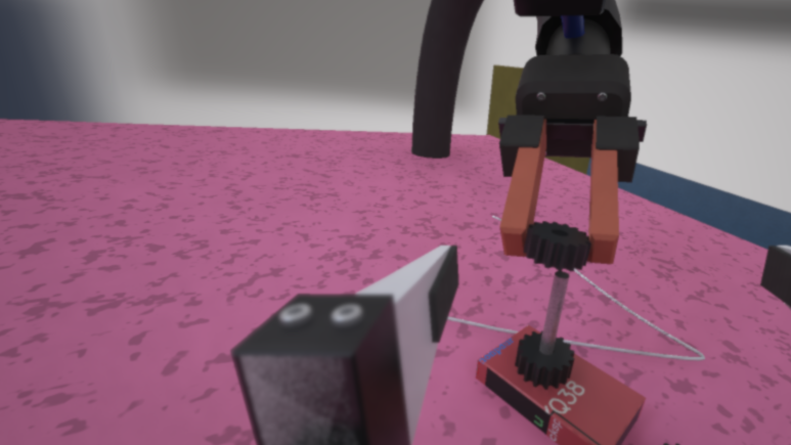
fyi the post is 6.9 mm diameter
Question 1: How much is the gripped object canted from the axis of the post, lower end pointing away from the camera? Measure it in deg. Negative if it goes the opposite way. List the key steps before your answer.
If it were straight, the gripped object would be seen about 64° from end-on
It's seen about 67° from end-on
Its top leans 67 - 64 = 3° further from the camera, so its lower end points nearer to the camera
=> -3

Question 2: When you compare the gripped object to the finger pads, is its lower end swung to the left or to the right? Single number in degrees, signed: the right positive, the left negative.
-9

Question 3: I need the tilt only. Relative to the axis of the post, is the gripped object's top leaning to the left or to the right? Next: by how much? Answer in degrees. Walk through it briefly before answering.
Lower end at (554, 256)
10 mm back along its center line: (559, 236)
If it were straight, that would be at (558, 236)
The difference has a component of 0.7 px to the right
At about 2.28 px/mm, that's 0.7 / 2.28 = 0.3 mm
Its top leans asin(0.3 / 10) = 2° that way, so its lower end points to the left
=> right, 2 deg

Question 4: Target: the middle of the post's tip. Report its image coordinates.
(562, 274)

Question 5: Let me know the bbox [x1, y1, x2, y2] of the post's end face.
[554, 270, 569, 278]

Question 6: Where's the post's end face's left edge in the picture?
(554, 273)

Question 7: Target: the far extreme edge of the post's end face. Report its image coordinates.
(562, 271)

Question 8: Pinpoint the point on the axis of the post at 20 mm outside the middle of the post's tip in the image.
(570, 235)

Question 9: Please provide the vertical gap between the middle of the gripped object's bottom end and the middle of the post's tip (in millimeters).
7.9 mm

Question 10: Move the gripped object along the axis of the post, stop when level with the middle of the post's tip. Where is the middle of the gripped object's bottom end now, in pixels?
(551, 271)
